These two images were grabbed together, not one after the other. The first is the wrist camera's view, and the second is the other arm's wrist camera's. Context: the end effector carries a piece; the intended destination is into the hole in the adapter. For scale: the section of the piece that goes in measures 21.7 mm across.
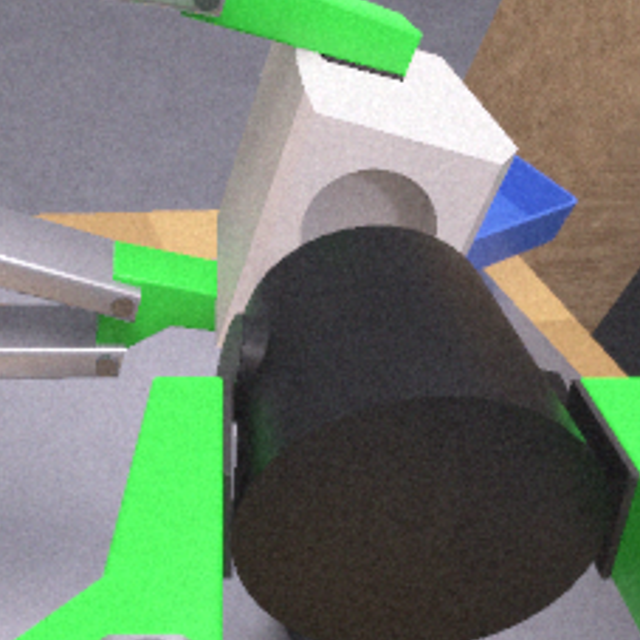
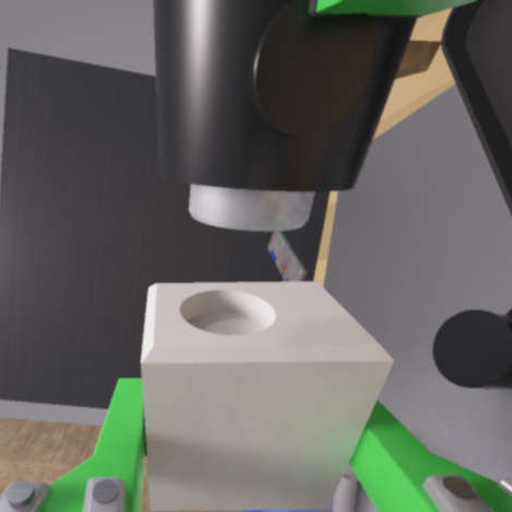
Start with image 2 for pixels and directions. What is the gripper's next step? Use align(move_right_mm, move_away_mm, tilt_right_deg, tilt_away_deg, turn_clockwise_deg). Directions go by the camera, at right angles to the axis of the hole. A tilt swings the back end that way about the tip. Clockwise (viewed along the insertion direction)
align(-2.1, 4.6, -2, -2, 0)
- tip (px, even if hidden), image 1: (357, 304)
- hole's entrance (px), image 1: (368, 232)
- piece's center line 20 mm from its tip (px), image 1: (383, 402)
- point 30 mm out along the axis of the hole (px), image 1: (404, 338)
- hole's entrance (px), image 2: (226, 309)
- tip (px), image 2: (246, 217)
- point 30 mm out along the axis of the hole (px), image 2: (239, 170)
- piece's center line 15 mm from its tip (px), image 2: (260, 123)
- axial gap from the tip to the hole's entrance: 22.4 mm
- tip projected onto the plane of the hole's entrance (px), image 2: (234, 320)
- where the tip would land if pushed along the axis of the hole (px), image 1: (337, 230)
